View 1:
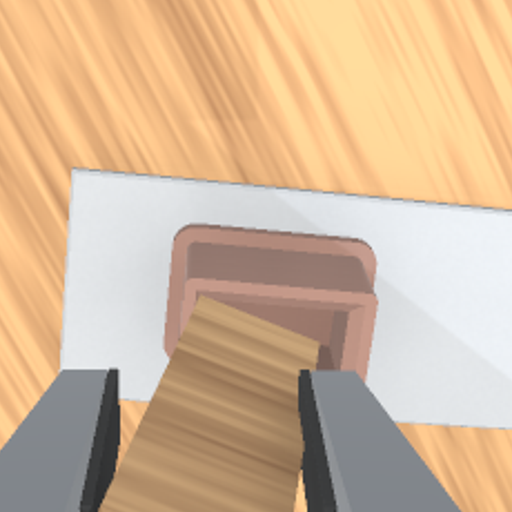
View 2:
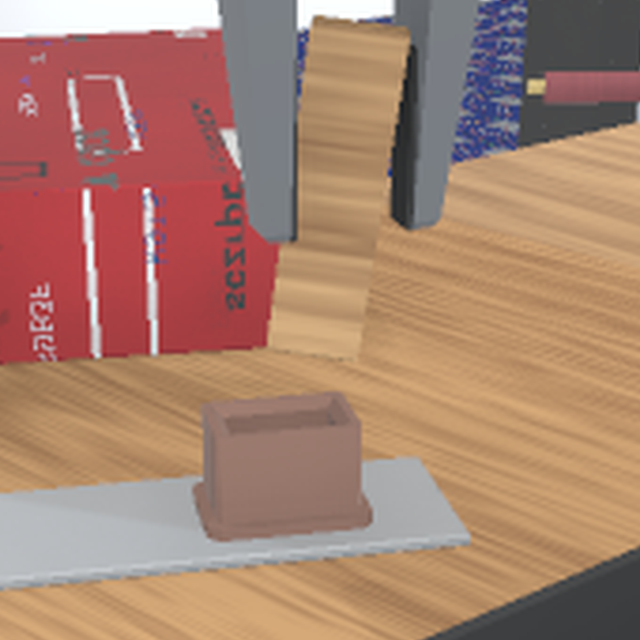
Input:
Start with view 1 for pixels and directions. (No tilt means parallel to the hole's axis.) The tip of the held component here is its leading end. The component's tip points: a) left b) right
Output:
b
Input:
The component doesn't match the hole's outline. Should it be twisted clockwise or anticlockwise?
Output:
anticlockwise
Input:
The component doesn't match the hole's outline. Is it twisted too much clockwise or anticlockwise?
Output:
clockwise
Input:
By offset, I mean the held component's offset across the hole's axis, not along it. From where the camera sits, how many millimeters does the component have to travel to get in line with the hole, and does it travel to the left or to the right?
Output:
2.9 mm, to the right
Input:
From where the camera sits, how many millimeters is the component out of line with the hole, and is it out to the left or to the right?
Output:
2.9 mm, to the left
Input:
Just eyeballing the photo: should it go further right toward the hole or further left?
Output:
It should go further right.
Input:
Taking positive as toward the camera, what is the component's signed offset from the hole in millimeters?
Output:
+6.2 mm
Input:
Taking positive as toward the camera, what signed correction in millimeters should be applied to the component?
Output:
-6.2 mm
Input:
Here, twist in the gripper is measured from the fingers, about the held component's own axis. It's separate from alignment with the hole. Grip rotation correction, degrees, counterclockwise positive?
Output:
+20.1°
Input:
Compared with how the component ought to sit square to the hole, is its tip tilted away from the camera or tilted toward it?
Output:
Away from the camera
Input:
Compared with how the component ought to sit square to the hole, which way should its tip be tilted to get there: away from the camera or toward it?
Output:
Toward it
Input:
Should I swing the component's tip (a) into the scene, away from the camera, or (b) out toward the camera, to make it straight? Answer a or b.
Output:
b
